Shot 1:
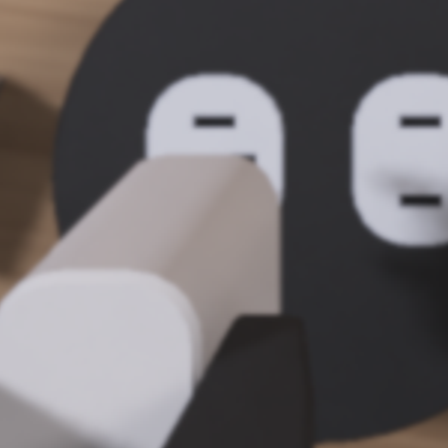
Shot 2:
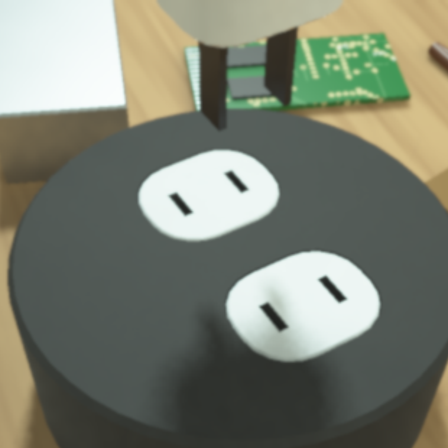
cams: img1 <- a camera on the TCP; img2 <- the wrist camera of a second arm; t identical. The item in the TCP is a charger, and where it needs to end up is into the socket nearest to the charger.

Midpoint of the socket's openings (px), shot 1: (214, 161)
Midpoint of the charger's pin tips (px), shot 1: (235, 203)
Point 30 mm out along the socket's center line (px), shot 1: (158, 231)
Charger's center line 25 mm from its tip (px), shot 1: (185, 276)
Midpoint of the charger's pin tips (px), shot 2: (245, 108)
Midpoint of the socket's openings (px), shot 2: (208, 192)
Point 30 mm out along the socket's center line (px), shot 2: (208, 51)
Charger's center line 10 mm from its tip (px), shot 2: (247, 53)
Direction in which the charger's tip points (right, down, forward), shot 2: [-0.02, 0.54, 0.84]
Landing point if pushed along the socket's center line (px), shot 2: (241, 217)
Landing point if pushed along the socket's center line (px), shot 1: (271, 150)
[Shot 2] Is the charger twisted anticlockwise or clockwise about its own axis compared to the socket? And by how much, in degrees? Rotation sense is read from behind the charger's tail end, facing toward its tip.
0 degrees
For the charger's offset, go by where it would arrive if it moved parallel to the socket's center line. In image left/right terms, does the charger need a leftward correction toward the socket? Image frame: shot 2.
Yes
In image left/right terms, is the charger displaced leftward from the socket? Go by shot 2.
No
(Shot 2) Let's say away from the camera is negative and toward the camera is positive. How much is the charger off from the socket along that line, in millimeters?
+7 mm
